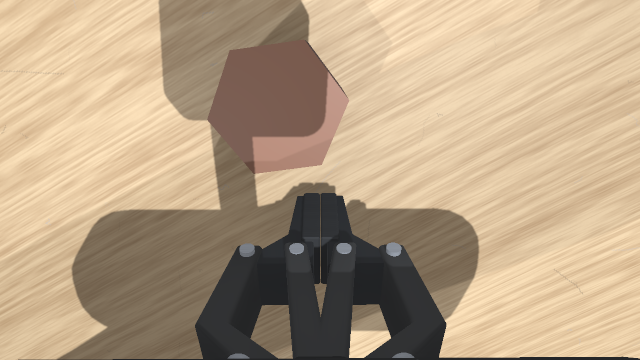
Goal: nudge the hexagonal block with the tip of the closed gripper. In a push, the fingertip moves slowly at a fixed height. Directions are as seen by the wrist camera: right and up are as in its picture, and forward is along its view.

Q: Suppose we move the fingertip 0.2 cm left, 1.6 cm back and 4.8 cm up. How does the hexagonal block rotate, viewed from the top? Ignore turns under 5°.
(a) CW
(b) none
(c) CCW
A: c

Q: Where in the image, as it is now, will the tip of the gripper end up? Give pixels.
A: [315, 80]

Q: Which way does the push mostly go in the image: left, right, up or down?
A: up

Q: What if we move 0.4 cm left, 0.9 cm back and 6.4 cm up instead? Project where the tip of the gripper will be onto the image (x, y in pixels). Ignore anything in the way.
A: [309, 42]

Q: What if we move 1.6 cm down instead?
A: [320, 257]

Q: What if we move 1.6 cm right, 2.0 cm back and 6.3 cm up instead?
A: [367, 32]
